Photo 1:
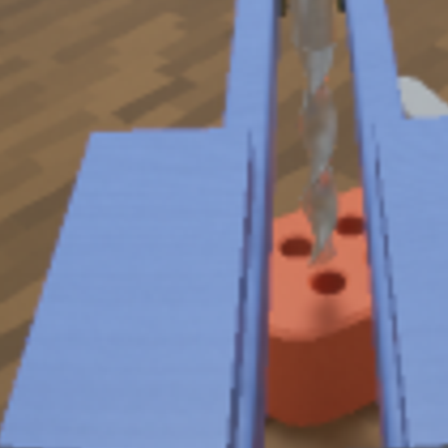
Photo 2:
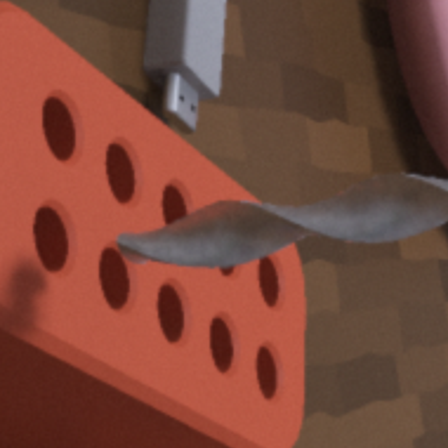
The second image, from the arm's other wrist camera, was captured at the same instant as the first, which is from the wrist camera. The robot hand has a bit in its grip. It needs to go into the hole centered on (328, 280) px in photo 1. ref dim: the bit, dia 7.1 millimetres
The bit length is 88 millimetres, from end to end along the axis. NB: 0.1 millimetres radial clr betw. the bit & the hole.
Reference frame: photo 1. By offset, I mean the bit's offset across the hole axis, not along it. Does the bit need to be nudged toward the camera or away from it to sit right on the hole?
Away from it

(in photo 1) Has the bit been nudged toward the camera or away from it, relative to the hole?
Toward it

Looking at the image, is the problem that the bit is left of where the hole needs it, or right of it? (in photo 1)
It's left of it.

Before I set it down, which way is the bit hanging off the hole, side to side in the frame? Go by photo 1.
Left
